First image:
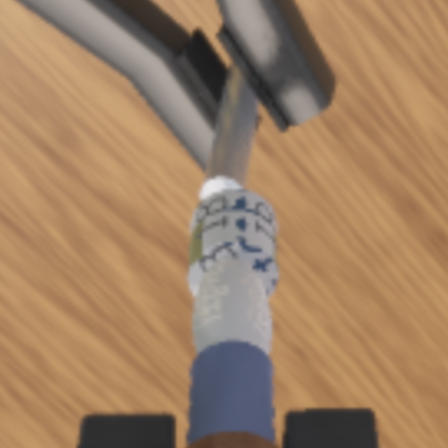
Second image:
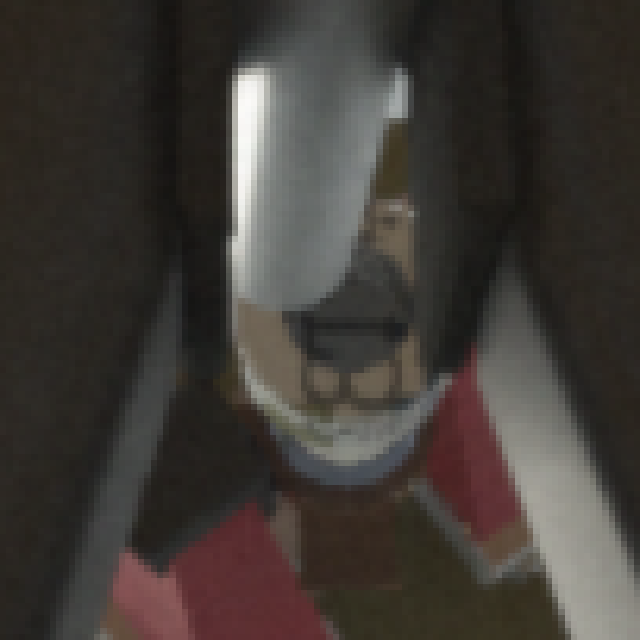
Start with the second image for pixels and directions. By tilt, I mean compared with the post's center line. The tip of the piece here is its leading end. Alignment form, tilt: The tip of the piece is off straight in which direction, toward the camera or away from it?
The tip is off straight by 5° toward the camera.
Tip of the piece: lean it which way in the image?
Right
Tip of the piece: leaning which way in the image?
Left
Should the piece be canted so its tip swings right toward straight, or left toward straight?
Right
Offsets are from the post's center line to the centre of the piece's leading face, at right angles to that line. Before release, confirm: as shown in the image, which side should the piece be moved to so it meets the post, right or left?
Left
